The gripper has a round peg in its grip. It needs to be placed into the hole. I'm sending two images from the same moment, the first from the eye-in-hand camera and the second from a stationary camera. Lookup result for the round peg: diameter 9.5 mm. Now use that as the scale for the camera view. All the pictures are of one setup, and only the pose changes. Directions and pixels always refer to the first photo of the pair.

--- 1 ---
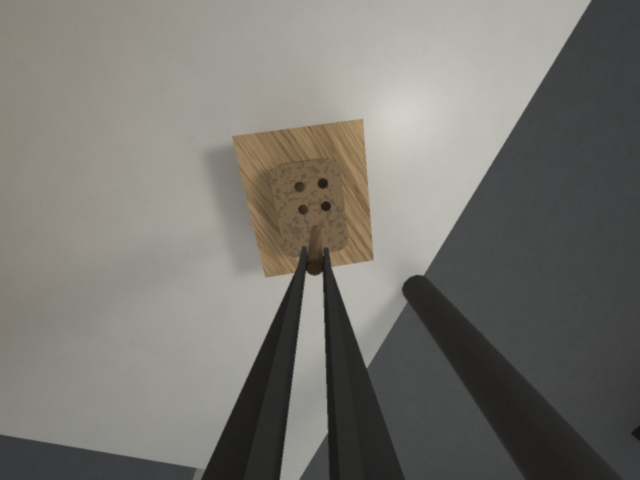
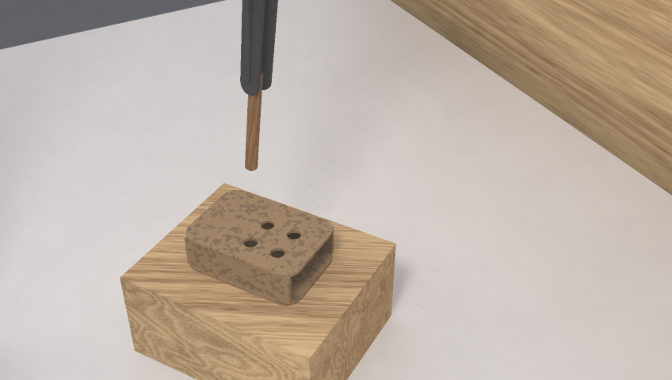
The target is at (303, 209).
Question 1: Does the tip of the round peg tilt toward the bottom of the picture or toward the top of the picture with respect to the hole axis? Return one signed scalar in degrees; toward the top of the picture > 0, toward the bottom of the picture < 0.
-4

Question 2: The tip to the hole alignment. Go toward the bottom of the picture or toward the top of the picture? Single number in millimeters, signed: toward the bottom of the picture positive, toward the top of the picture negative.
-3.9

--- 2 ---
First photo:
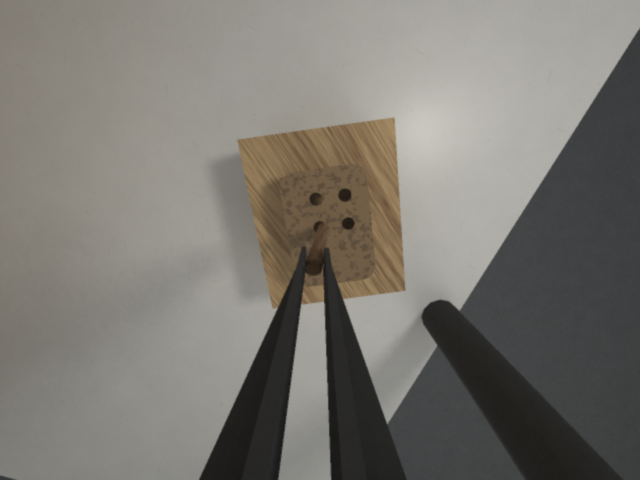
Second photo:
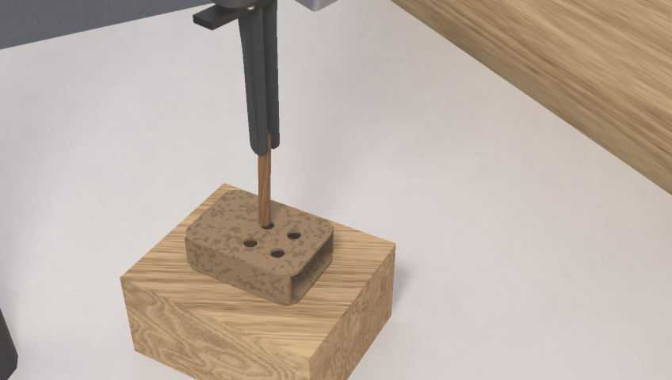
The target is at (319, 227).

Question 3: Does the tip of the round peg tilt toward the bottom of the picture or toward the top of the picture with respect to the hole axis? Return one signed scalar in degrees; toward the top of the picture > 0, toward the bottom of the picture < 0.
1

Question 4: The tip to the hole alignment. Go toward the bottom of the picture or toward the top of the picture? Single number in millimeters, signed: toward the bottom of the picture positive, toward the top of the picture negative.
-0.2

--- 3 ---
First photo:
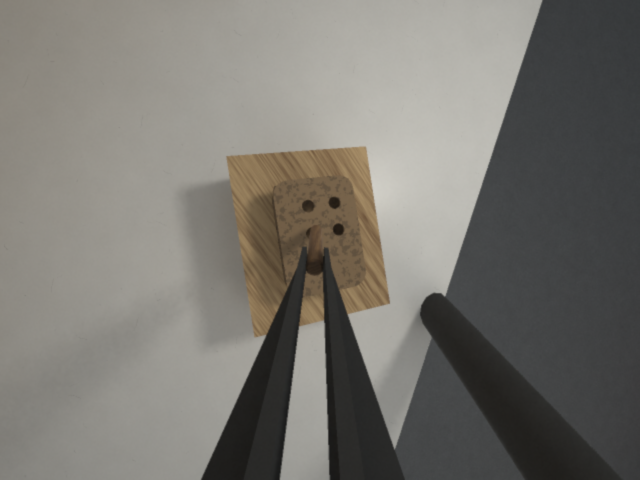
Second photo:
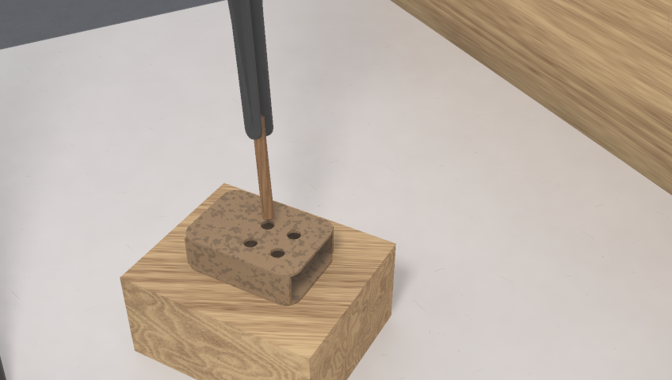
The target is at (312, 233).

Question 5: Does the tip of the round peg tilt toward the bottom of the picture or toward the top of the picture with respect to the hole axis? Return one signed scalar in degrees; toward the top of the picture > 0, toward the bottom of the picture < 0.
16

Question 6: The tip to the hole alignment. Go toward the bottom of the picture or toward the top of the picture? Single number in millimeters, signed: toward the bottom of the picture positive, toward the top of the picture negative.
2.7

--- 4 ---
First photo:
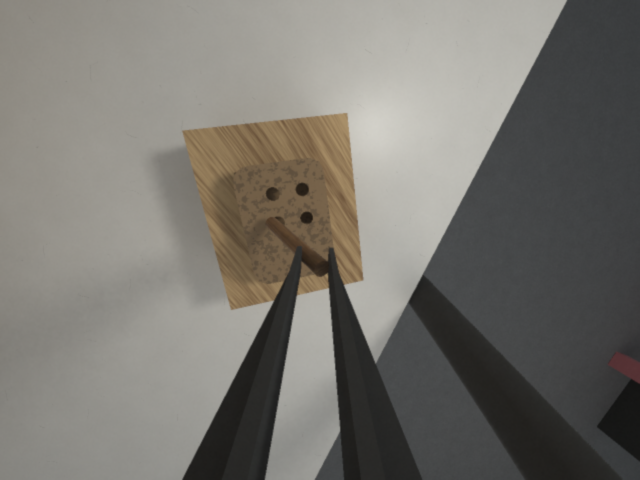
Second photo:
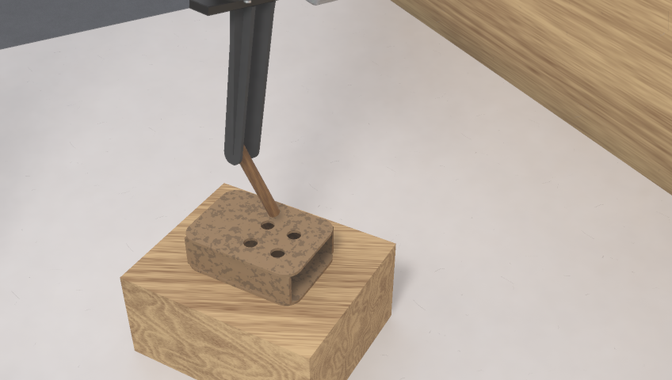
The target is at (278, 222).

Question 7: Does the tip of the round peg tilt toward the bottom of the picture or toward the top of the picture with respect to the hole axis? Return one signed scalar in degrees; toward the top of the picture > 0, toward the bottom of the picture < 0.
7

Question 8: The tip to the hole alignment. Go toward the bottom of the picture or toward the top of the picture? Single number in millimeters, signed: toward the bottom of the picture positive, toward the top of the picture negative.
2.9
